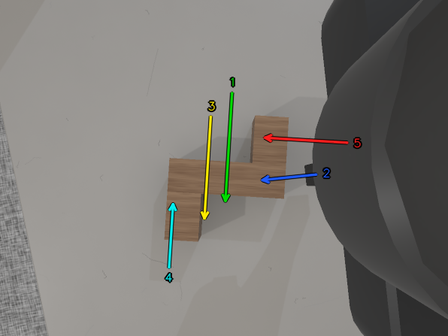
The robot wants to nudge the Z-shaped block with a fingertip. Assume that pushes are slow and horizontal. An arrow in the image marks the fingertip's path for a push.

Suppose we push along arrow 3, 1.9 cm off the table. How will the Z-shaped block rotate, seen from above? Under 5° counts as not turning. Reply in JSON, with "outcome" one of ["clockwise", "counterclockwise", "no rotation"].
{"outcome": "counterclockwise"}

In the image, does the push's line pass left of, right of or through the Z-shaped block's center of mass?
Left of it

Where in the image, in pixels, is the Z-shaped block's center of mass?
(226, 178)

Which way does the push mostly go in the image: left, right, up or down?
down

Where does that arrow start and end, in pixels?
From (210, 116) to (204, 218)
